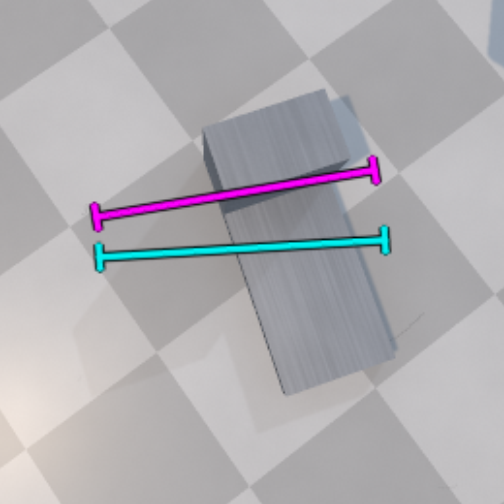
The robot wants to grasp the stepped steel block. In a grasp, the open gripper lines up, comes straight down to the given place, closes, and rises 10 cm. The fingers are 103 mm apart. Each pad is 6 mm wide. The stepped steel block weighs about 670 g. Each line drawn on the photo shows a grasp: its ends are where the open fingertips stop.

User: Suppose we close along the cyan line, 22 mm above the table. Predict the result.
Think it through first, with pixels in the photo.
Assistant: Open fingertips: (99, 257) and (384, 240)
Way in: clear.
Between the pads: nothing. They close 11 mm to the side of it.
Answer: The fingers miss it, and close on air.
